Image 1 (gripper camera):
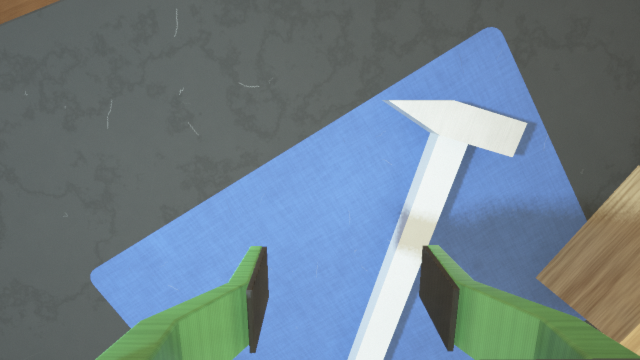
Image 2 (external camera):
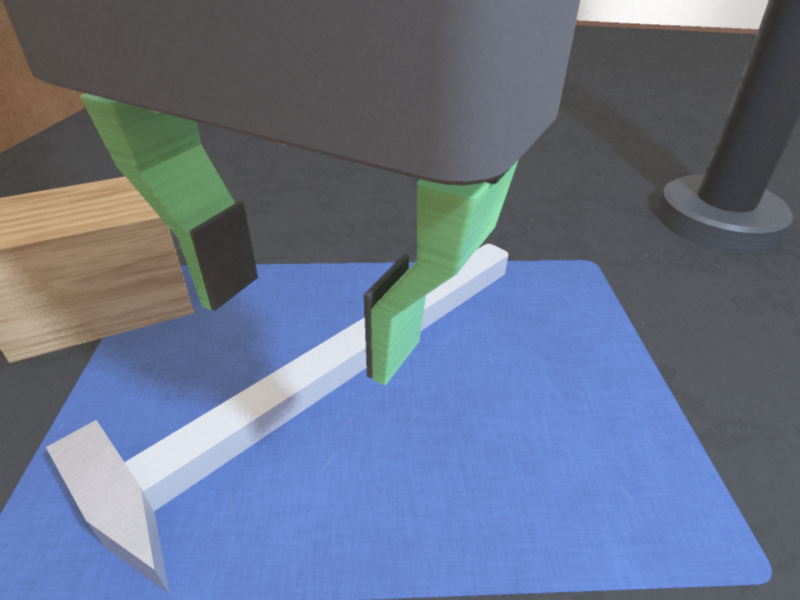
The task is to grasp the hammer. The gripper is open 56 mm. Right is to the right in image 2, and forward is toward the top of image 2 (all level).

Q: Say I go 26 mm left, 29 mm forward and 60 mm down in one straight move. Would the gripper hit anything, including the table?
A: No.
